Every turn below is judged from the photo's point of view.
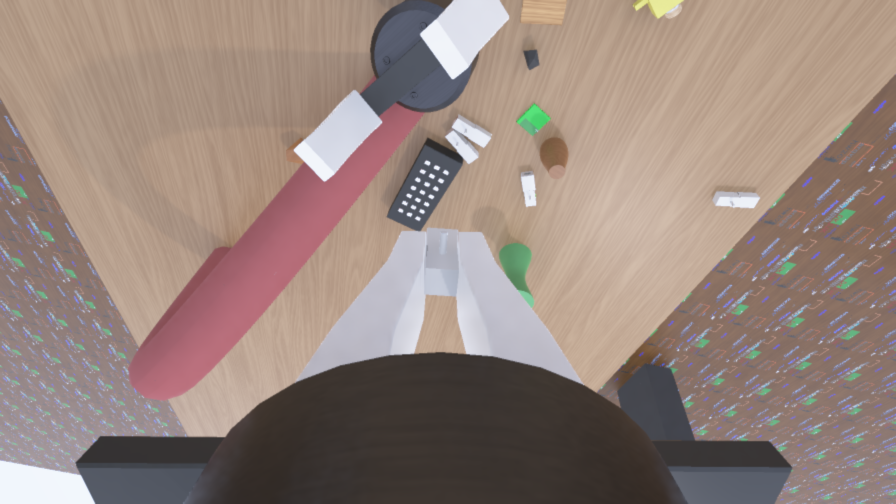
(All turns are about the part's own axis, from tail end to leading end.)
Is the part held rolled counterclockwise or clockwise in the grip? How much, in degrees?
Clockwise, 3.3°
